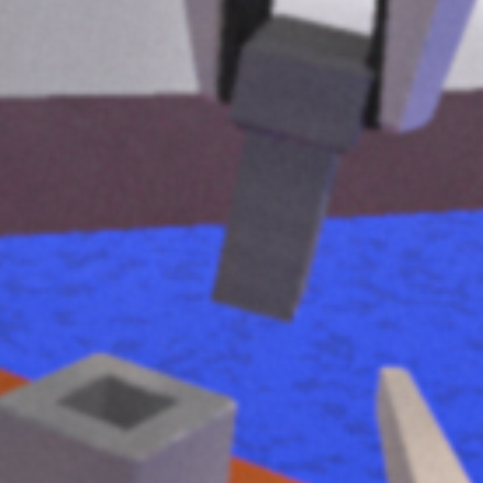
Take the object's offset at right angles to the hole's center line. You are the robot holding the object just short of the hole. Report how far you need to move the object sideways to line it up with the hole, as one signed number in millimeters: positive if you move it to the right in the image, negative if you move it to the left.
-13.6 mm
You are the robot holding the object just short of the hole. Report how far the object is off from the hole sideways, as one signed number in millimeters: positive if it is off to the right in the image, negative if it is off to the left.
+13.6 mm
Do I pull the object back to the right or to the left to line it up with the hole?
left
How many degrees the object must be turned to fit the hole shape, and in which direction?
19.9° clockwise
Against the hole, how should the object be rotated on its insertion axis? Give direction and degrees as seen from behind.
Clockwise 19.9°
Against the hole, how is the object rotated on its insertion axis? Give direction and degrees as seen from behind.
Anticlockwise 19.9°
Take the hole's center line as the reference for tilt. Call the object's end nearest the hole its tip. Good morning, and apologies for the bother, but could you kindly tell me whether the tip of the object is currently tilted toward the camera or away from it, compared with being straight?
Away
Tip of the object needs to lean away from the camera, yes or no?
No
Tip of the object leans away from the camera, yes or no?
Yes
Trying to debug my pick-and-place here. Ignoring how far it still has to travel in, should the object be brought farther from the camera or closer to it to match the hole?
Closer
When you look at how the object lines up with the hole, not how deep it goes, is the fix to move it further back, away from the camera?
No
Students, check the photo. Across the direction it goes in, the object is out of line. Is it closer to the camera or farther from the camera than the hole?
Farther
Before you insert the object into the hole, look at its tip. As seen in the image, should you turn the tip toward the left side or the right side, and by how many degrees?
The right side, 5.7 degrees
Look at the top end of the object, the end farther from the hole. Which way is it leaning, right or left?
Right
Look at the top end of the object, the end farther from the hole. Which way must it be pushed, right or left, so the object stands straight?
Left
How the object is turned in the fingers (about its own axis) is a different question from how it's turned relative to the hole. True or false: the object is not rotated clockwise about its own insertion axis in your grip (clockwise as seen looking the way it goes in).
True
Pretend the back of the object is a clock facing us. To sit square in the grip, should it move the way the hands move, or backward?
It should move the way the hands move, 20.3°.
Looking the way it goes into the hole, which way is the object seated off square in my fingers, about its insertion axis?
Counterclockwise
